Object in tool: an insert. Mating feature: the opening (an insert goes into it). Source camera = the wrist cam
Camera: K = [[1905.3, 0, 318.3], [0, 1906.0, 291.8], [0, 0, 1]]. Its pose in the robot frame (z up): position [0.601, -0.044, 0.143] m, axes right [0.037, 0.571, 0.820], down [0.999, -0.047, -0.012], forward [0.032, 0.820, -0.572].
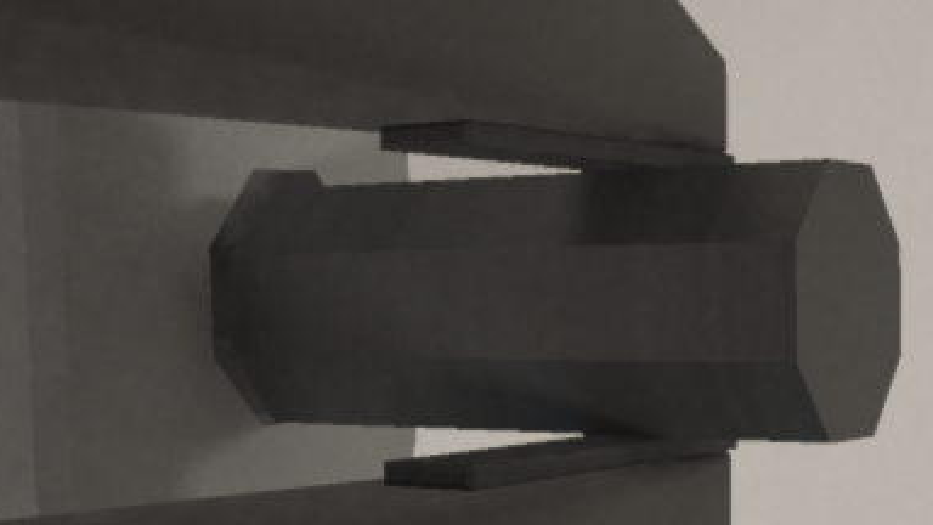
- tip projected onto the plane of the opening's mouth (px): x=253, y=305
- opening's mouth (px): x=289, y=295
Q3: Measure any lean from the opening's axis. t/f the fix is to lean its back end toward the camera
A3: false
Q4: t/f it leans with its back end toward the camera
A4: true
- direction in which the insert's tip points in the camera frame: [-0.80, 0.01, 0.60]
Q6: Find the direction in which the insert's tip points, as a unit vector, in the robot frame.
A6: [0.00, 0.03, -1.00]
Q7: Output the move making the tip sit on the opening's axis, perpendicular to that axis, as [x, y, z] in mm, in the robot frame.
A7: [-0.5, 4.4, 0.0]
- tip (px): x=303, y=305
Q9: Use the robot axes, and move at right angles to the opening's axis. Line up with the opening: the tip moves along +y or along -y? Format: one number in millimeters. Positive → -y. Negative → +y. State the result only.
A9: -4
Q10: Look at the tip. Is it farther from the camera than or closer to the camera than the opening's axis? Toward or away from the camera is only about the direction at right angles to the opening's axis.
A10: closer
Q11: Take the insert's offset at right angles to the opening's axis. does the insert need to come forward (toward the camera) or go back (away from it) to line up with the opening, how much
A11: back, 4 mm
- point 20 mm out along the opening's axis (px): x=532, y=292
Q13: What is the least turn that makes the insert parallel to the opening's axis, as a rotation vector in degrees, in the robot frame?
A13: [-2, 0, 0]
